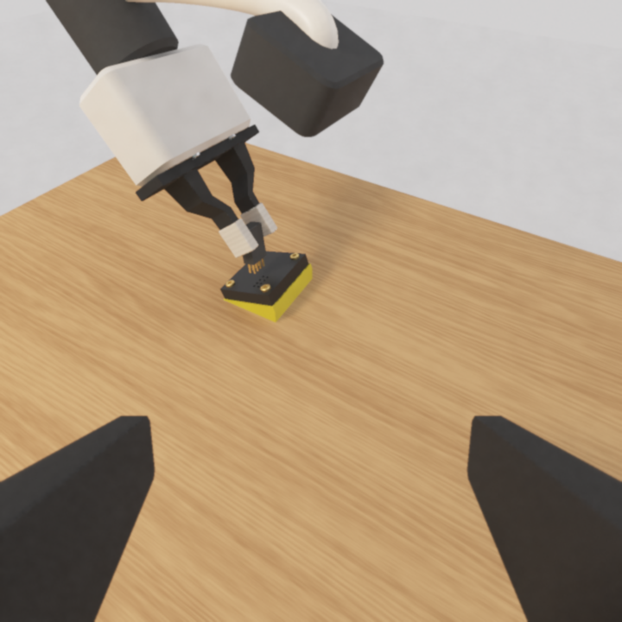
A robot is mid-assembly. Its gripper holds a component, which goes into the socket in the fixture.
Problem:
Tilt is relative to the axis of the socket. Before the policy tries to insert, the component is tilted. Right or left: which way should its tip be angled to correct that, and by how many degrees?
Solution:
Right, 11 degrees
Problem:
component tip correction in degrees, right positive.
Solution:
11
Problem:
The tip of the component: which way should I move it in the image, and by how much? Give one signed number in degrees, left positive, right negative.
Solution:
-11°
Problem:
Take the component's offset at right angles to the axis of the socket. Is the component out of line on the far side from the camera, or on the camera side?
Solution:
On the far side from the camera, 7.2 mm.
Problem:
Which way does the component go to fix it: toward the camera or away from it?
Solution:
Toward the camera, 7.2 mm.
